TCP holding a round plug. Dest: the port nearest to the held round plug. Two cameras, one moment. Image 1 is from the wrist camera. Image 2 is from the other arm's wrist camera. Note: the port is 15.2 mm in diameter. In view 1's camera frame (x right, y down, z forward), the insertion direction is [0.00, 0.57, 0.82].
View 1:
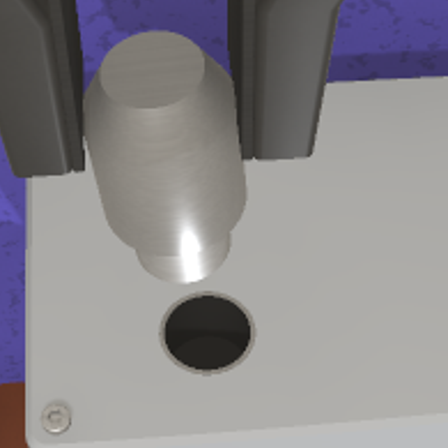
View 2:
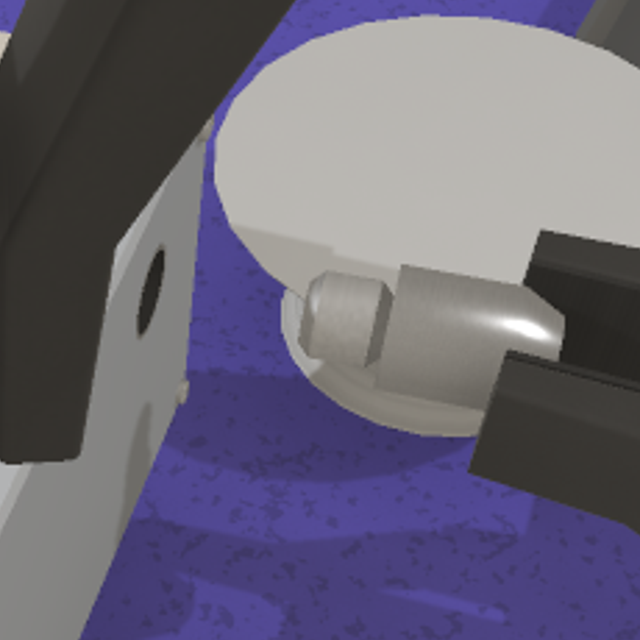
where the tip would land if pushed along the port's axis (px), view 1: [189, 337]
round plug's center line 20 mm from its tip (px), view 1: [170, 171]
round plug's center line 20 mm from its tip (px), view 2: [423, 333]
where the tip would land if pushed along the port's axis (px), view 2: [156, 276]
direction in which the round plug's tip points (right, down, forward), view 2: [-0.96, -0.22, 0.19]
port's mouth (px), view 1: [207, 332]
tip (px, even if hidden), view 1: [184, 251]
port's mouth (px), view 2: [151, 292]
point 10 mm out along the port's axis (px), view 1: [206, 301]
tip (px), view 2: [304, 311]
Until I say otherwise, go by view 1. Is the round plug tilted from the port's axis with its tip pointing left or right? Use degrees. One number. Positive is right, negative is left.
+4
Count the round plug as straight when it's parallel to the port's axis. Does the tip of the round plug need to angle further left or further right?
Further left
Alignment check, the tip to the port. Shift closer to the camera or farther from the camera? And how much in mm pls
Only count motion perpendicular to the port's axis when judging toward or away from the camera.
1 mm farther
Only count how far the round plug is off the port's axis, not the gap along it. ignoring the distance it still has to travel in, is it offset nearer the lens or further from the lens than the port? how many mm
nearer the lens, 1 mm
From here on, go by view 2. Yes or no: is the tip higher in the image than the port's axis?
yes
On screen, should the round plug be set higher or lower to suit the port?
lower
